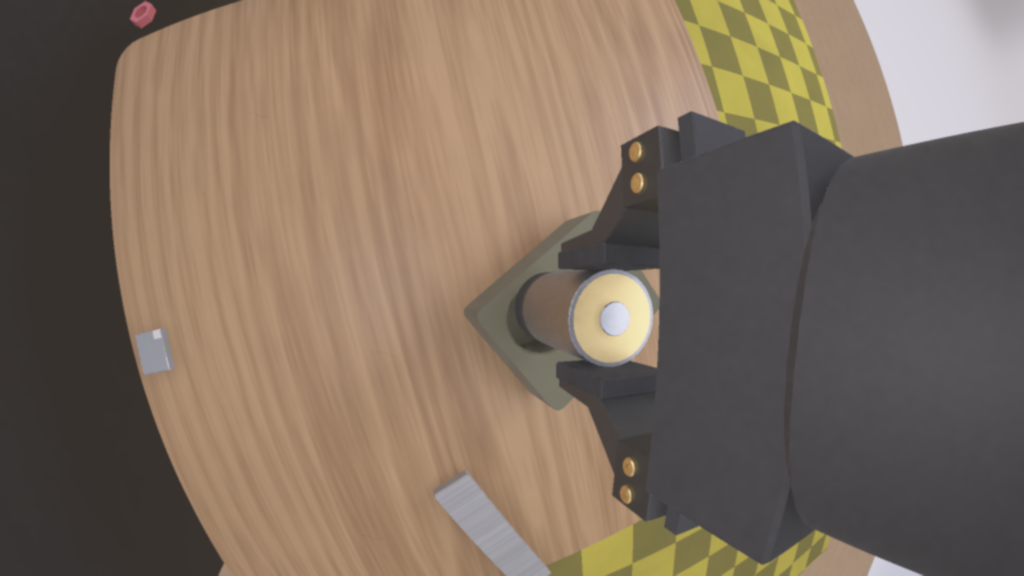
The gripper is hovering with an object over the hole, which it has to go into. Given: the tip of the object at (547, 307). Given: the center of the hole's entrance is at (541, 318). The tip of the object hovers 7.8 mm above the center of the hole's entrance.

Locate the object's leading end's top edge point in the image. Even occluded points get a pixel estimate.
(553, 272)
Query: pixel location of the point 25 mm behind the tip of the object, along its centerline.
(569, 310)
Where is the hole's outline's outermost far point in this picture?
(572, 323)
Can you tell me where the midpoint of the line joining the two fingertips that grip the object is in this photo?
(589, 315)
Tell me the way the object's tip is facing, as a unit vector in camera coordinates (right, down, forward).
[-0.28, -0.02, 0.96]
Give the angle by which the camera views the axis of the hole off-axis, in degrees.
22
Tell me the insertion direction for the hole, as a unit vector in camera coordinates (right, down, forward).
[-0.30, -0.01, 0.95]
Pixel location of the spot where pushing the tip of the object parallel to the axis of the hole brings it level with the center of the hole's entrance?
(541, 306)
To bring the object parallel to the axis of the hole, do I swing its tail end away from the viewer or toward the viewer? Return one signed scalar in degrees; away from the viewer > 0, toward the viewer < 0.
2
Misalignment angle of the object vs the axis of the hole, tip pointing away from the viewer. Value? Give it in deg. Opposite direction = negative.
2
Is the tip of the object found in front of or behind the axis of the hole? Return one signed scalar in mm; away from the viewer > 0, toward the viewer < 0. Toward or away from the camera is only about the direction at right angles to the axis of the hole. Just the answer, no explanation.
-1.2
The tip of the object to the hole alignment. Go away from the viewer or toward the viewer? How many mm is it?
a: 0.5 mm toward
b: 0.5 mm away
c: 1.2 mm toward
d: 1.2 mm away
d
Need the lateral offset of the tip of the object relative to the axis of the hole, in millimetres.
6.1
